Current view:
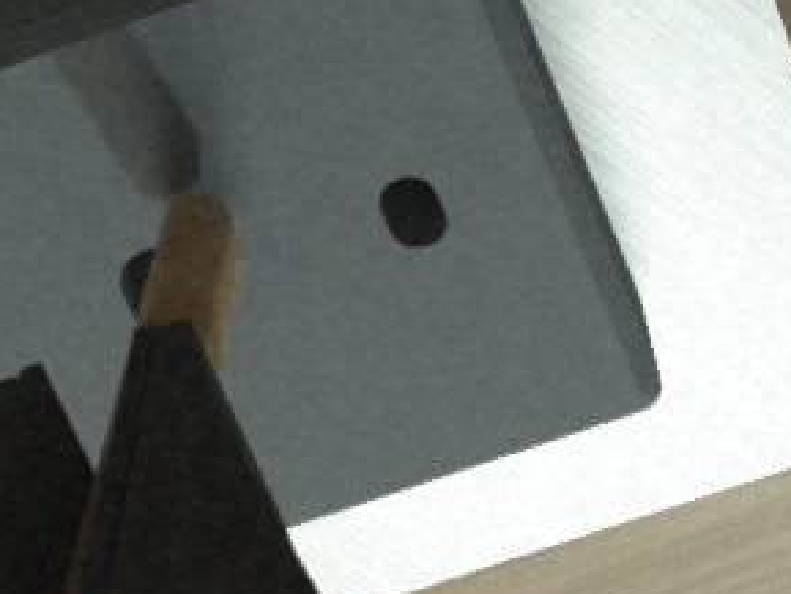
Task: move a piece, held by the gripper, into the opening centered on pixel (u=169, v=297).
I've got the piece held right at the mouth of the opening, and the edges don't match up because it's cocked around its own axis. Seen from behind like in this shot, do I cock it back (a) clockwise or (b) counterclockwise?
b
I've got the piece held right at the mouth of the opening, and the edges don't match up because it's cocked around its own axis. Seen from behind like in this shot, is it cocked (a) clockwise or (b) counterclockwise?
a
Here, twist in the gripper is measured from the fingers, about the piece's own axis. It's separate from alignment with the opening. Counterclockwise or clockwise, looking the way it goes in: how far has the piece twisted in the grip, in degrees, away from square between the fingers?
clockwise, 14 degrees
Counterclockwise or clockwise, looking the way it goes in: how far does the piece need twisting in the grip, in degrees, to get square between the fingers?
counterclockwise, 14 degrees
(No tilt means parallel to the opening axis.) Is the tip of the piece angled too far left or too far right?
Too far right
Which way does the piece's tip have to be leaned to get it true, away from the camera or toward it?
Toward
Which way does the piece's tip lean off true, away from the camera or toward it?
Away
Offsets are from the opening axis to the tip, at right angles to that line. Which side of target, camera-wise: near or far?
Near.
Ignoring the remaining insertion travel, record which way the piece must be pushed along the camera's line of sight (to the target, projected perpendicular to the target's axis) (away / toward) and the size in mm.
Away, 7.4 mm
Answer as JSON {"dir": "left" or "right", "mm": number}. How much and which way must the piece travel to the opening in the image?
{"dir": "left", "mm": 2.1}
